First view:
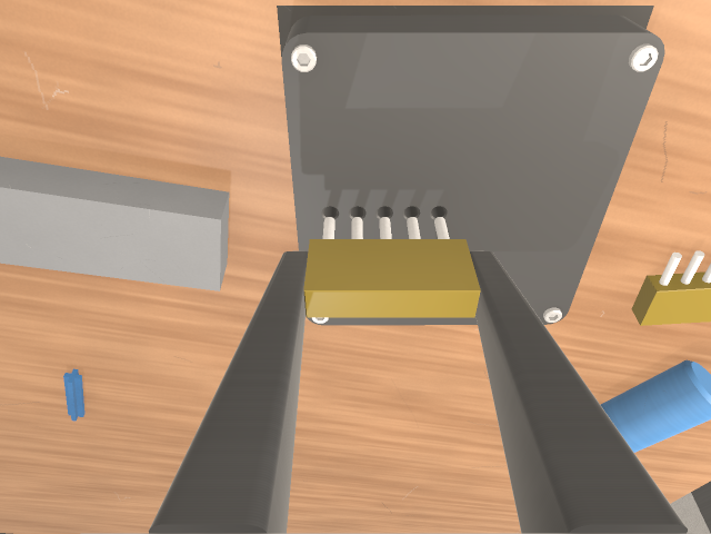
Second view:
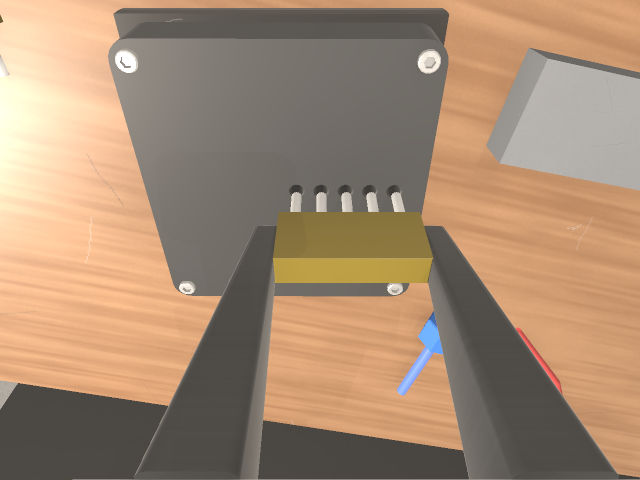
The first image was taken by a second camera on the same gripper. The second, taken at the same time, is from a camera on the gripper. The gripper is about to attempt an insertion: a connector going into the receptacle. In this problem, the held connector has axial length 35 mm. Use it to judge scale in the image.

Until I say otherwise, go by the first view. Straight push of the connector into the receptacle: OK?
Yes. It's lined up and straight, so push it straight in.
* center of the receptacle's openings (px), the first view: [384, 213]
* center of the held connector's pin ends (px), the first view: [384, 221]
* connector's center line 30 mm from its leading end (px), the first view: [390, 290]
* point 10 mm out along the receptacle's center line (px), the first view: [386, 233]
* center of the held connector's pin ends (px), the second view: [346, 196]
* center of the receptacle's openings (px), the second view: [345, 191]
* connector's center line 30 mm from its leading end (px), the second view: [351, 258]
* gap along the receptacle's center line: 4 mm
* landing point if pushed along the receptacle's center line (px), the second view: [345, 190]
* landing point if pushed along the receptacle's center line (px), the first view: [384, 214]
